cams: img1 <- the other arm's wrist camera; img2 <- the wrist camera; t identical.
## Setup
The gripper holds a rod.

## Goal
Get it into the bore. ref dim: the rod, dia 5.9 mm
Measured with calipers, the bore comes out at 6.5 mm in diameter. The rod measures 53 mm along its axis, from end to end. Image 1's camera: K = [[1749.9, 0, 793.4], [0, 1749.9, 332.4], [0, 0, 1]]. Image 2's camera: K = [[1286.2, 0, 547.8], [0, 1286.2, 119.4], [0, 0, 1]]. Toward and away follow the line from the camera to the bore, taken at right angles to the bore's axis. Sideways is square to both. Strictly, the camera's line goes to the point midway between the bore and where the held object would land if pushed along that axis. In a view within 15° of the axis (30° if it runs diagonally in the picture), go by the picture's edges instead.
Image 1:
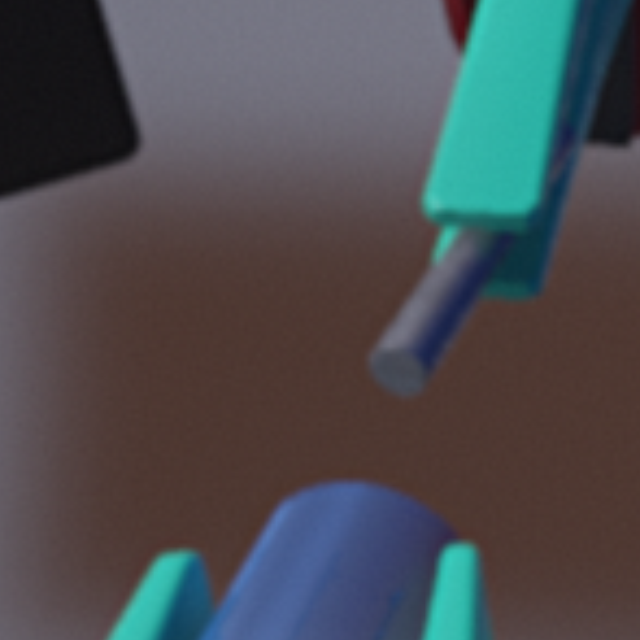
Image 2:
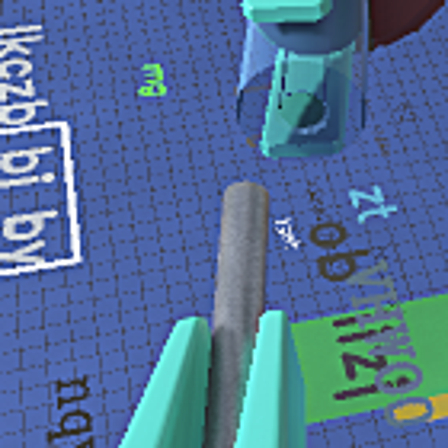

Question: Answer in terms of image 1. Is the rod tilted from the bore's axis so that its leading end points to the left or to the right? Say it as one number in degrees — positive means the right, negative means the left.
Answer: -2.5
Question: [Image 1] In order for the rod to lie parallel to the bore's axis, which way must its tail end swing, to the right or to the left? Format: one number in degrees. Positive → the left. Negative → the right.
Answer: 2.5
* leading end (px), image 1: (398, 371)
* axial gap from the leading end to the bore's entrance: 22 mm
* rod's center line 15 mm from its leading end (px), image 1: (450, 293)
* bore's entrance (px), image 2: (301, 113)
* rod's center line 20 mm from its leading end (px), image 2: (239, 315)
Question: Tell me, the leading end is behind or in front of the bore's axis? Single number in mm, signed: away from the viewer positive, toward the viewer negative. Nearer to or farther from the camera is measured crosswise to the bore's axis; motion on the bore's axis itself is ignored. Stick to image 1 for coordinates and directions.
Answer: -3
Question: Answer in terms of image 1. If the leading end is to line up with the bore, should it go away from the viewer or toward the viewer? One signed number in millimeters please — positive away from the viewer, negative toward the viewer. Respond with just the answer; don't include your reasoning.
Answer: 3
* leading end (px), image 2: (246, 196)
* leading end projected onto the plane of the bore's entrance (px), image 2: (259, 93)
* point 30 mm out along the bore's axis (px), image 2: (290, 262)
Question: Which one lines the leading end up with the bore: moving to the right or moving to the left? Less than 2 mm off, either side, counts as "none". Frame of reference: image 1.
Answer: right
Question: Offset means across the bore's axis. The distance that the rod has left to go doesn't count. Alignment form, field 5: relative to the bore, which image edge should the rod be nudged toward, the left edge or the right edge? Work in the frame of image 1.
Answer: Right edge
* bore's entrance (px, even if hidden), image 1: (371, 567)
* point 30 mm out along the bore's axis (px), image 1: (469, 371)
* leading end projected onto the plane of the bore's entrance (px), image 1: (318, 514)
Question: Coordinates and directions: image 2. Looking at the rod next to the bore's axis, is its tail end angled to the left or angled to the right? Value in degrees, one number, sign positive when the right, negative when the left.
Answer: 2.2
